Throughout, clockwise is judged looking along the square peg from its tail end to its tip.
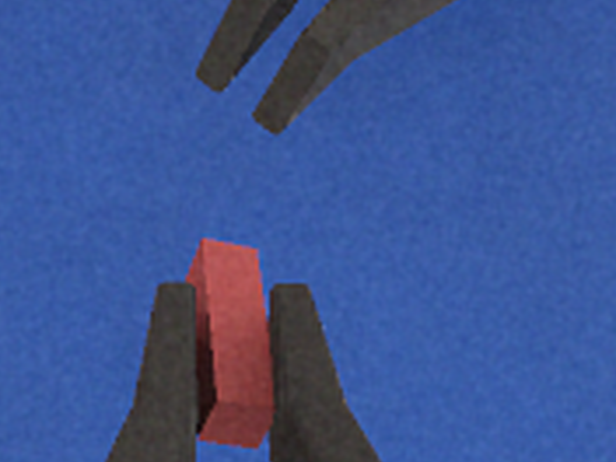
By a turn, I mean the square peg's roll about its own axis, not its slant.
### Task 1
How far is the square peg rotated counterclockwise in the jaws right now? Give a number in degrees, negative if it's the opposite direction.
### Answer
-16.4
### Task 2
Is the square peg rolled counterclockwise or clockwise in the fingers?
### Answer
Clockwise
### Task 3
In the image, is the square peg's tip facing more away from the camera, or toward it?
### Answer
Away
